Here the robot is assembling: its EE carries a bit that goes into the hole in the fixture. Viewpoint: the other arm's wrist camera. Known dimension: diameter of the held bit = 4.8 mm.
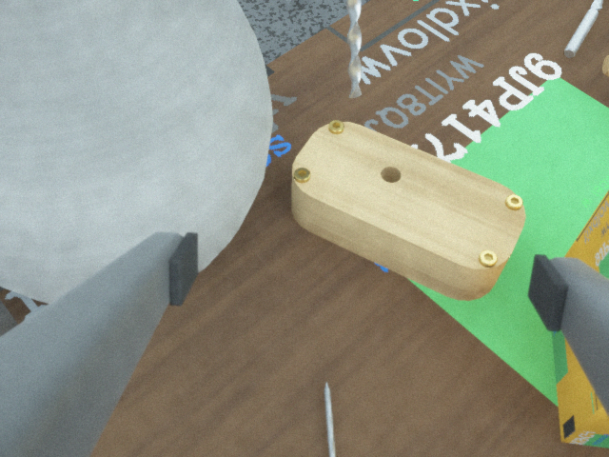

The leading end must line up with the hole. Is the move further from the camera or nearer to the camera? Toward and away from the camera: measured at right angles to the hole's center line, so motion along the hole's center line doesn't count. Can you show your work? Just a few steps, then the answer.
Leading end at (355, 95), hole at (390, 174)
Gap along the axis ≈ 1.6 mm
Pushed straight in, it lands at (354, 99)
Its miss has a component of 69.0 px further from the camera
Scale that way ≈ 2.26 px/mm
Offset = 69.0 / 2.26 = 30.5 mm
So: nearer

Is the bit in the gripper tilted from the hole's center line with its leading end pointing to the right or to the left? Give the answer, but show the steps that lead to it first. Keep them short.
Leading end at (355, 95)
30 mm back along its center line: (353, 16)
If it were straight, that would be at (364, 24)
The difference has a component of 11.9 px to the left
At about 3.26 px/mm, that's 11.9 / 3.26 = 3.7 mm
Its upper end leans asin(3.7 / 30) = 7° that way, so its leading end points to the right
So: right

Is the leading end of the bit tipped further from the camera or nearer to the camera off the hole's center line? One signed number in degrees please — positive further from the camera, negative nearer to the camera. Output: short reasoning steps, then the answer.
If it were straight, the bit would be seen about 45° from end-on
It's seen about 53° from end-on
Its upper end leans 53 - 45 = 8° further from the camera, so its leading end points nearer to the camera
So: -8

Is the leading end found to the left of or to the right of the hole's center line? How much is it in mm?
left, 15.8 mm
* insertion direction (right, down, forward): [-0.03, 0.56, 0.83]
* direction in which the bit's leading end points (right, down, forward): [0.07, 0.67, 0.74]
